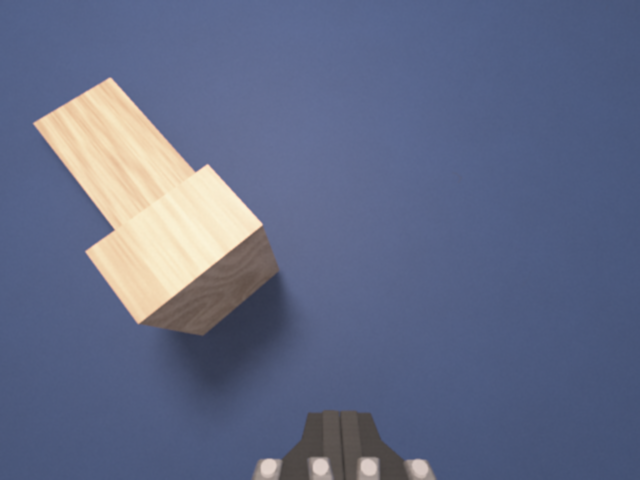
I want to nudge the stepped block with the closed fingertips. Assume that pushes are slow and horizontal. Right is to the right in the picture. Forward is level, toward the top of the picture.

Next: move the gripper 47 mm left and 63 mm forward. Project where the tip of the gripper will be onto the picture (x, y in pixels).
[223, 255]

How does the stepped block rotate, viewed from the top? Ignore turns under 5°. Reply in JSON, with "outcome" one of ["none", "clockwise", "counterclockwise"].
{"outcome": "none"}
